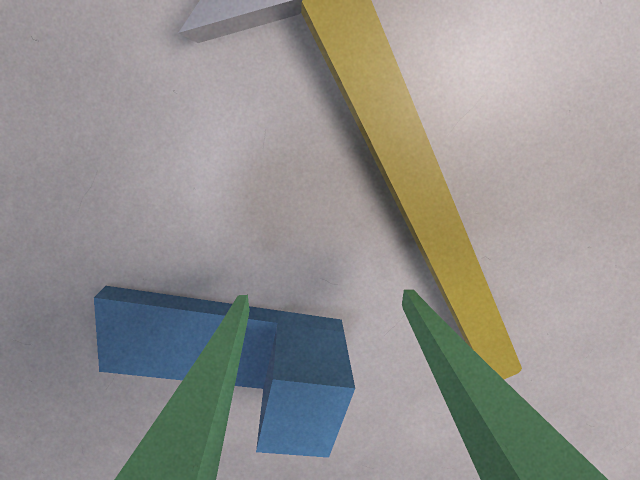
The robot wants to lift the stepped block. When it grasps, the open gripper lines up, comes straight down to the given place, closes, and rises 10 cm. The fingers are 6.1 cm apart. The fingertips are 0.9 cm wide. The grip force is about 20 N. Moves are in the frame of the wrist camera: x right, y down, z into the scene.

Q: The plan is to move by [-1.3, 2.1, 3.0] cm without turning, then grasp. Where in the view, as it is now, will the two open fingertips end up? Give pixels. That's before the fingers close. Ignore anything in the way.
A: [236, 334] and [361, 329]

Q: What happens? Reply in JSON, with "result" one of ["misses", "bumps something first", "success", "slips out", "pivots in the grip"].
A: {"result": "slips out"}

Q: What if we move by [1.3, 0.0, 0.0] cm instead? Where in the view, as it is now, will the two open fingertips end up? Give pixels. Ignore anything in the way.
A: [280, 302] and [433, 297]

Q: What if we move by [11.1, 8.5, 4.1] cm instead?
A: [480, 450] and [590, 442]

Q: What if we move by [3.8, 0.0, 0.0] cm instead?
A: [346, 302] and [497, 297]

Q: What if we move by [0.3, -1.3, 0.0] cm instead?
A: [257, 269] and [411, 265]

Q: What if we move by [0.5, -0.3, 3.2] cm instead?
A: [273, 282] and [396, 278]
